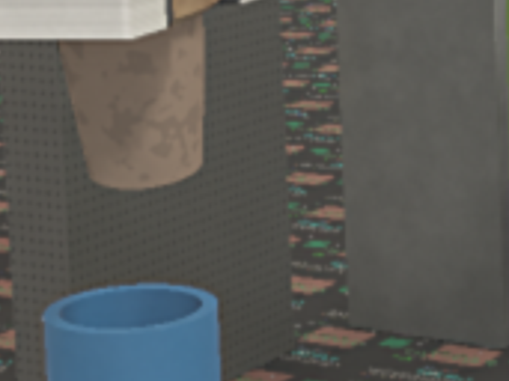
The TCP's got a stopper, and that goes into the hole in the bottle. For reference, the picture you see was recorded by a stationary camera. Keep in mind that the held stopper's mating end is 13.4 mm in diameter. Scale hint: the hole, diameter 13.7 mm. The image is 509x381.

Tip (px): [145, 165]
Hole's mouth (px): [130, 308]
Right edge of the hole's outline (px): [202, 302]
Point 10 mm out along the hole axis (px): [125, 206]
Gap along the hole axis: 14.4 mm
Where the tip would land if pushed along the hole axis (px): [153, 313]
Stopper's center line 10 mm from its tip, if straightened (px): [140, 61]

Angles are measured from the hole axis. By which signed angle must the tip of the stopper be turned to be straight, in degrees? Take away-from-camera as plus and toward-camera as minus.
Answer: -11°

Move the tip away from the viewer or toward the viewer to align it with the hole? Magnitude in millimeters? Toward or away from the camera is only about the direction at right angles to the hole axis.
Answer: Away, 2.3 mm

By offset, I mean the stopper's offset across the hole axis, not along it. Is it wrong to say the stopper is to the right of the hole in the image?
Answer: No

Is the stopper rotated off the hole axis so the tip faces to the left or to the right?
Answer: Right

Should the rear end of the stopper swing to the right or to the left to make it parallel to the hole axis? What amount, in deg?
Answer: Right, 3 deg
